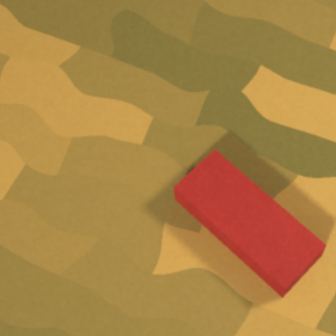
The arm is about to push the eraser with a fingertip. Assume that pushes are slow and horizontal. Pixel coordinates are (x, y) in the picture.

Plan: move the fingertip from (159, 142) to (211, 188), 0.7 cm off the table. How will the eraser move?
It slides along with almost no turn.
